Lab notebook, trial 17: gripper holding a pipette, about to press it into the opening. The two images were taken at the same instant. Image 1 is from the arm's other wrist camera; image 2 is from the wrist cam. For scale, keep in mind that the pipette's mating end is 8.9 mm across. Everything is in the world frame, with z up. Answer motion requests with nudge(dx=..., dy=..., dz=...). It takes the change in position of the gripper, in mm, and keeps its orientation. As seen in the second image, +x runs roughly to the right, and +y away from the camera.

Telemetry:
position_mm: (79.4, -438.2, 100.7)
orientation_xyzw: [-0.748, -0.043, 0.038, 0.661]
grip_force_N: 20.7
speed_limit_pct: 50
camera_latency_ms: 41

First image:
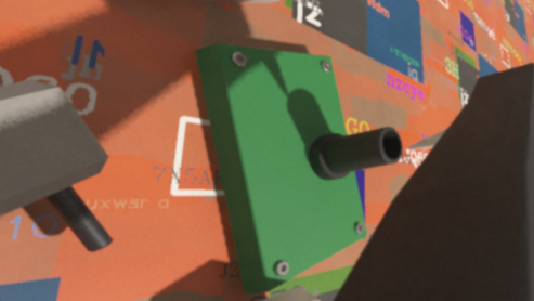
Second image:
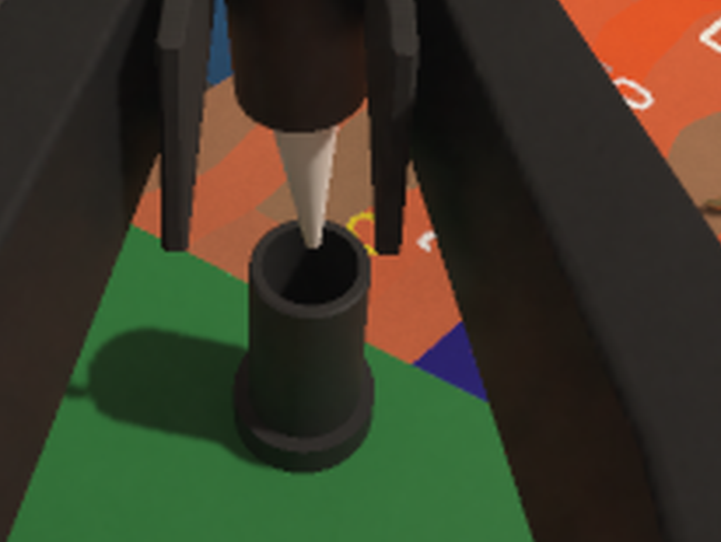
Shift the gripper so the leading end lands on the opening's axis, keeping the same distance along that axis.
nudge(dx=-0.6, dy=4.8, dz=0.0)
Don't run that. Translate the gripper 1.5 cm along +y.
nudge(dx=0.0, dy=15.0, dz=0.0)
